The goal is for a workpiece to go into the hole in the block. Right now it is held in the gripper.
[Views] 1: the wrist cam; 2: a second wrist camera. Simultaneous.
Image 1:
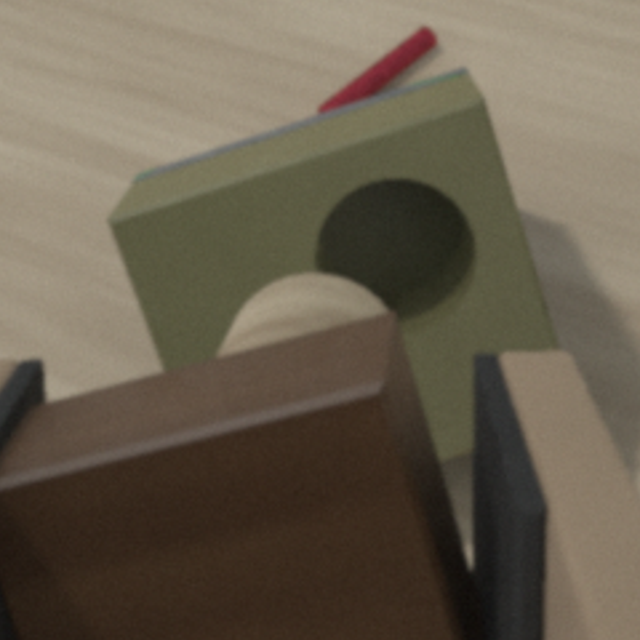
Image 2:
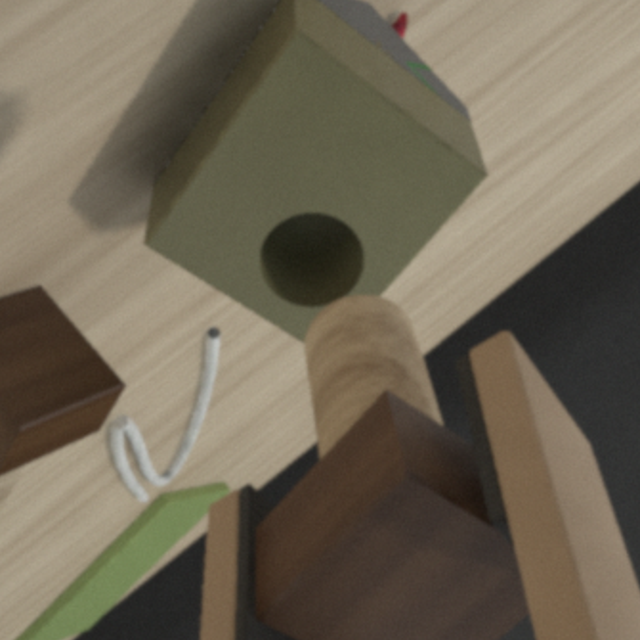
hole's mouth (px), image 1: (395, 258)
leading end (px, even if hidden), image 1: (317, 355)
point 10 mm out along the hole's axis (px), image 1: (398, 278)
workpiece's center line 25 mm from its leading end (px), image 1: (290, 444)
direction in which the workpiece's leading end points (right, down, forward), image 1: [0.10, -0.27, 0.96]
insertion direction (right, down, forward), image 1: [0.03, -0.27, 0.96]
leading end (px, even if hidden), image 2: (358, 338)
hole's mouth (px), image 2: (311, 261)
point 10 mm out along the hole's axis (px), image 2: (313, 289)
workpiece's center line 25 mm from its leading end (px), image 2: (379, 430)
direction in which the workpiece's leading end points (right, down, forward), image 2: [-0.10, -0.64, 0.76]
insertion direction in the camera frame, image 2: [-0.04, -0.68, 0.74]
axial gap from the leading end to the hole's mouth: 35.3 mm
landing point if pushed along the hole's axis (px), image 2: (347, 230)
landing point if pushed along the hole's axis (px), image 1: (322, 269)
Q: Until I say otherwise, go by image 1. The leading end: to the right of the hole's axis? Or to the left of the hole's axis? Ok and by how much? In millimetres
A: 8.8 mm left
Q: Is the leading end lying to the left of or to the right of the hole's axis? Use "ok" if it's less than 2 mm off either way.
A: left
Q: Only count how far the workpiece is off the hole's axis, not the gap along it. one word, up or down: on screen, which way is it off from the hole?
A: down
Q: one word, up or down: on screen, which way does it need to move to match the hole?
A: up
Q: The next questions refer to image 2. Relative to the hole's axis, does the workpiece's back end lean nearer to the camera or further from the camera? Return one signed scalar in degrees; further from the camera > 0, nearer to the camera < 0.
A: -2
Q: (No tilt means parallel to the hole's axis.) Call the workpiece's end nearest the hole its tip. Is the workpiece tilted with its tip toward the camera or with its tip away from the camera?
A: It's tilted 2° with its tip away from the camera.
